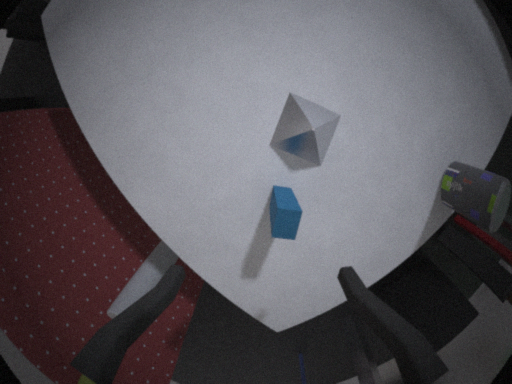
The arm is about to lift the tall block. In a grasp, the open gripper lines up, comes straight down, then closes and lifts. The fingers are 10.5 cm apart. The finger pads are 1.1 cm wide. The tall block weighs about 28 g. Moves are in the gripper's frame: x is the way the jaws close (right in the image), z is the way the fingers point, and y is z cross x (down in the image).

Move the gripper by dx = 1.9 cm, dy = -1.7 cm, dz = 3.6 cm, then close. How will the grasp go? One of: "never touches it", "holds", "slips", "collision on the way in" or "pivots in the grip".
never touches it

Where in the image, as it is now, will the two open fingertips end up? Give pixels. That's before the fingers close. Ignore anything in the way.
[219, 227] and [349, 226]

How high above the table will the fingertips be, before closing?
6.5 cm

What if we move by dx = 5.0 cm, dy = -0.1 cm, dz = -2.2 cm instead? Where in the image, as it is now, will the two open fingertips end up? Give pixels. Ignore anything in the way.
[256, 302] and [409, 281]

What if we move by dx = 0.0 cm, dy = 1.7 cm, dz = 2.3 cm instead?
[197, 268] and [325, 270]

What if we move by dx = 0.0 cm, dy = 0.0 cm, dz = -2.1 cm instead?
[174, 293] and [348, 295]

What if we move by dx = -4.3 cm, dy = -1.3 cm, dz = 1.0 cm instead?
[137, 243] and [276, 253]

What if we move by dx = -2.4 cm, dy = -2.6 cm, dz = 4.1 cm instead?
[170, 212] and [298, 214]

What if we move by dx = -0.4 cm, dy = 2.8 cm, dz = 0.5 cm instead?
[190, 292] and [323, 294]

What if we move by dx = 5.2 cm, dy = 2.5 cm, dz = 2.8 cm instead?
[261, 275] and [372, 266]
